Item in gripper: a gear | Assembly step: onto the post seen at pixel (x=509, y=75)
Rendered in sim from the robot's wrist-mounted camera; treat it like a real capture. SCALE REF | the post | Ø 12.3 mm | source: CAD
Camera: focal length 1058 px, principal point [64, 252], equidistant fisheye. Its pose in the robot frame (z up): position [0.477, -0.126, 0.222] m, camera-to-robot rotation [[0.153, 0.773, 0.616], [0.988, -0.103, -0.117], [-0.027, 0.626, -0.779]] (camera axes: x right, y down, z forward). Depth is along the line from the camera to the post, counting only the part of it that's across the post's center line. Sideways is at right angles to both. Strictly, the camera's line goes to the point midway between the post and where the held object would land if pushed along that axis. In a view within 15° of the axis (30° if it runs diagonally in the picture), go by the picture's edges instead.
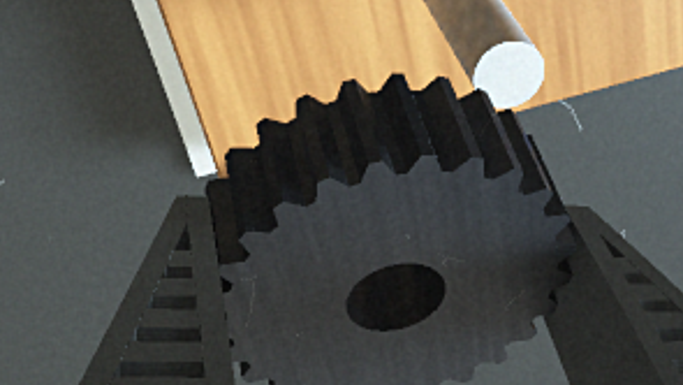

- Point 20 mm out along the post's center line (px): [551, 143]
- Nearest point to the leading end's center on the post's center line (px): [571, 178]
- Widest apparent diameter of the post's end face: 74 px
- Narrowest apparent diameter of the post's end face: 62 px
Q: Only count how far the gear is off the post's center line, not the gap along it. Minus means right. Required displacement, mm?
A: -27.5 mm
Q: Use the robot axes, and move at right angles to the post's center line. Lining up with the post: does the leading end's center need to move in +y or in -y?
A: +y
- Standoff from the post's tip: 28.6 mm
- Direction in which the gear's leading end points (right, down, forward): [-0.01, -0.73, 0.68]
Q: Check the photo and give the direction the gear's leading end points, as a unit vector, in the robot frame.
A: [-0.15, -0.01, -0.99]
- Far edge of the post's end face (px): [521, 103]
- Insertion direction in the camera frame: [0.03, -0.63, 0.78]
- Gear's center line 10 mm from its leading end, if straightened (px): [388, 262]
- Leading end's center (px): [373, 215]
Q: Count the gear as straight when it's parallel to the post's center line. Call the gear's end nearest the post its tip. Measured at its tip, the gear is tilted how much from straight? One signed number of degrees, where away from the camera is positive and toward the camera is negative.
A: -8°
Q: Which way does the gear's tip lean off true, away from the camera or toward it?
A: Toward
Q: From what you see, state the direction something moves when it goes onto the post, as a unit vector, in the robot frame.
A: [0.00, 0.00, -1.00]
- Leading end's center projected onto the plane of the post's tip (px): [335, 106]
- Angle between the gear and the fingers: 8°
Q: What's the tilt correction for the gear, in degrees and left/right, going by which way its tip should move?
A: 3° left
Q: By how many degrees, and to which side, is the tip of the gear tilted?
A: 3° to the right
